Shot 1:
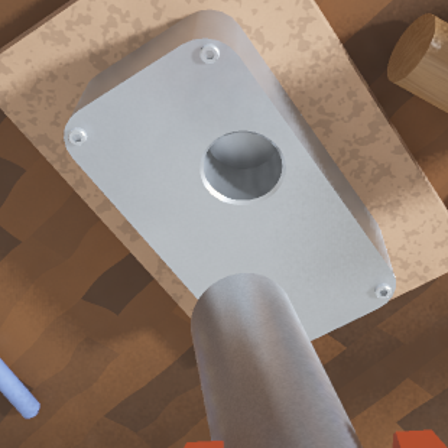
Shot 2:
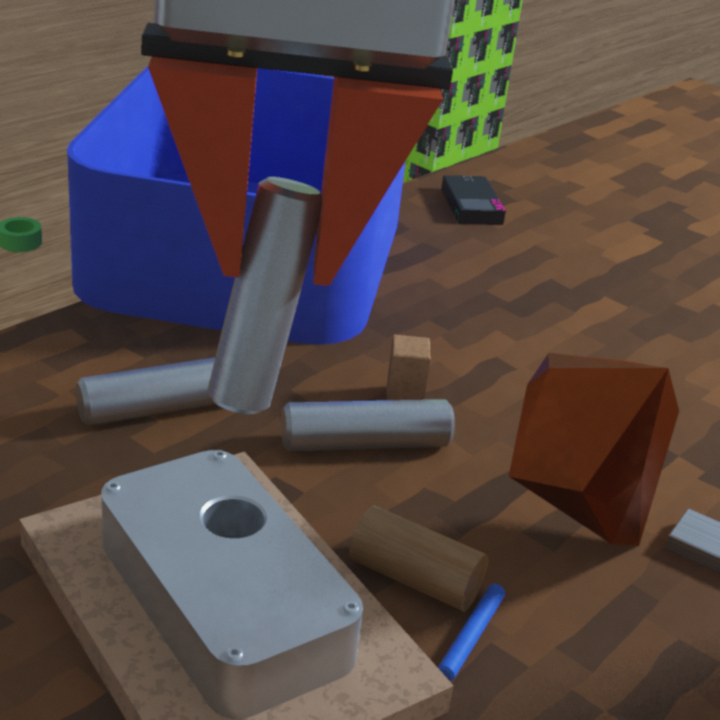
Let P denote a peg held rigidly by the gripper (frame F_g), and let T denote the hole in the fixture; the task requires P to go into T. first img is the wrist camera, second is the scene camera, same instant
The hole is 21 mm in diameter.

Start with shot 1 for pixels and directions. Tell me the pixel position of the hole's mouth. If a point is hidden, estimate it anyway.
(242, 169)
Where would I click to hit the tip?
(240, 315)
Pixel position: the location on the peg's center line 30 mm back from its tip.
(272, 412)
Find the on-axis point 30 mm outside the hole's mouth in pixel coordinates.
(242, 238)
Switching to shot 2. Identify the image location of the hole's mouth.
(233, 516)
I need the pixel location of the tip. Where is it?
(237, 402)
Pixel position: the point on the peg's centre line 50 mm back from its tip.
(275, 253)
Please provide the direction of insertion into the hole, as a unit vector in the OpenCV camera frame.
[-0.10, 0.84, 0.53]
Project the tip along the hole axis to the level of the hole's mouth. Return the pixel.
(231, 524)
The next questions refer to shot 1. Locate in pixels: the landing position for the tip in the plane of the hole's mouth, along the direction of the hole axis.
(241, 182)
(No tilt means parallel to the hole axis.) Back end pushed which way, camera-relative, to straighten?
Away from the camera.
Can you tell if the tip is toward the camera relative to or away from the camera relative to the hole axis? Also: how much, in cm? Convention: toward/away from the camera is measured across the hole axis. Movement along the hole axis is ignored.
away, 0.42 cm
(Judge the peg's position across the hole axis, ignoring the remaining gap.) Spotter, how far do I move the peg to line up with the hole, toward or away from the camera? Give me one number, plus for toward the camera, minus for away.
+4.2 mm
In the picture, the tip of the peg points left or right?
left
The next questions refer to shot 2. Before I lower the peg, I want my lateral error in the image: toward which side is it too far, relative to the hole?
The left.
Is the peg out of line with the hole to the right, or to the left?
left
